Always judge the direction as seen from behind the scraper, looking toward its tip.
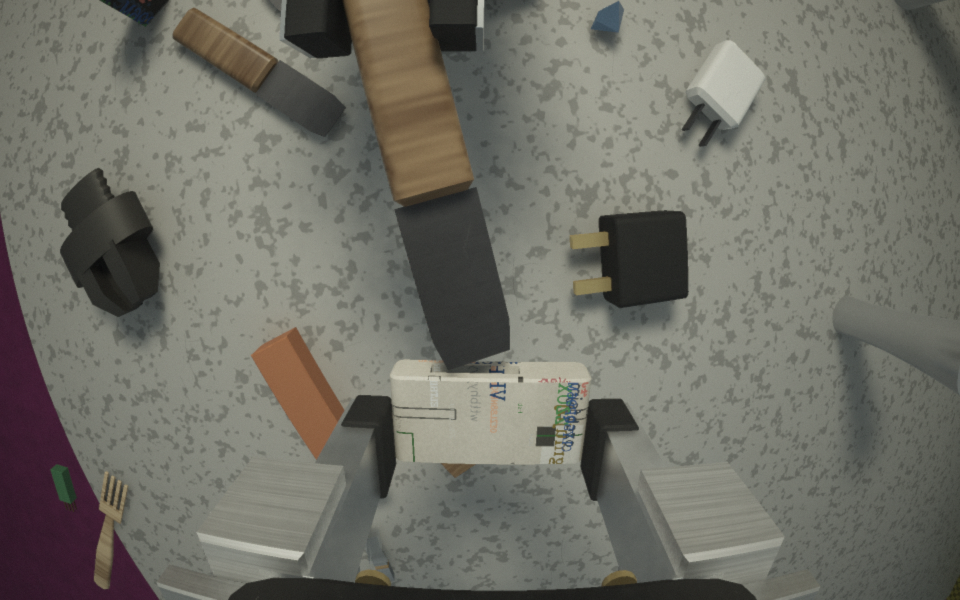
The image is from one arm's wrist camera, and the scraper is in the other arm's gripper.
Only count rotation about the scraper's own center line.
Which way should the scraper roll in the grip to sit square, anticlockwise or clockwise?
clockwise
